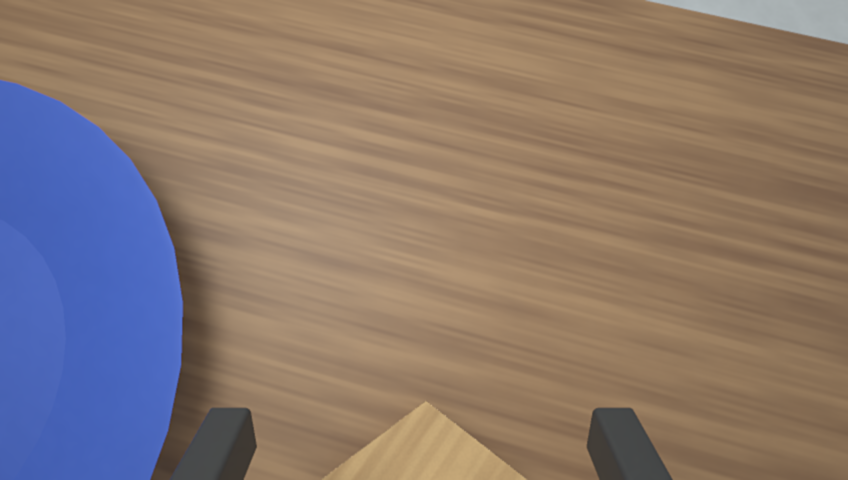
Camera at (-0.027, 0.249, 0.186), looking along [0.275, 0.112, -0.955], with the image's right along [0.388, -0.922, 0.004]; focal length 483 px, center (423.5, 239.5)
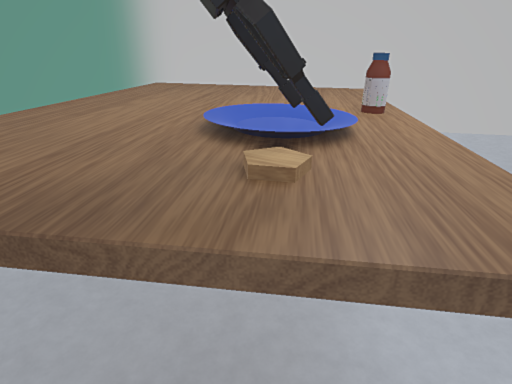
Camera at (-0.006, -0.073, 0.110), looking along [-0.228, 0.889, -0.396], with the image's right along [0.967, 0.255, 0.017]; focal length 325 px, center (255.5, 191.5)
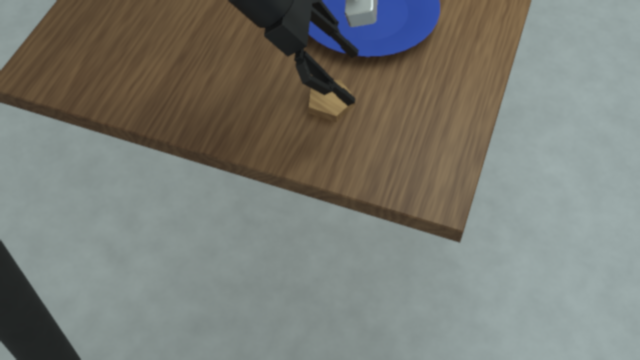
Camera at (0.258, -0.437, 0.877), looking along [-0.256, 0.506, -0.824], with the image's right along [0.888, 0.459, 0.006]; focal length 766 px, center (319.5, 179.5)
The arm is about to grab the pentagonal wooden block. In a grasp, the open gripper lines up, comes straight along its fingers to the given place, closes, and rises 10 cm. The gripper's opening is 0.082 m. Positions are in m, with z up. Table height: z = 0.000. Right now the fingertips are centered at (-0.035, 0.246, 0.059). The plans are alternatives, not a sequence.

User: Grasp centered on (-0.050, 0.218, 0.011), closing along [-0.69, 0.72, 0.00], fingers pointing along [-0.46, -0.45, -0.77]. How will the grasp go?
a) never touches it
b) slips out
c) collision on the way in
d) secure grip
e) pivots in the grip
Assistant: c

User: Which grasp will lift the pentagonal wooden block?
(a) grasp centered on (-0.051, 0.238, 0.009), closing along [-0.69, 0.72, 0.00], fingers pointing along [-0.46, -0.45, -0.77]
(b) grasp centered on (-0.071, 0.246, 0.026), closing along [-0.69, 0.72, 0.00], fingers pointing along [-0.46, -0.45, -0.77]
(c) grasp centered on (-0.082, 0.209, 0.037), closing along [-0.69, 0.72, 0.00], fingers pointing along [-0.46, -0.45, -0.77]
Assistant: (a)
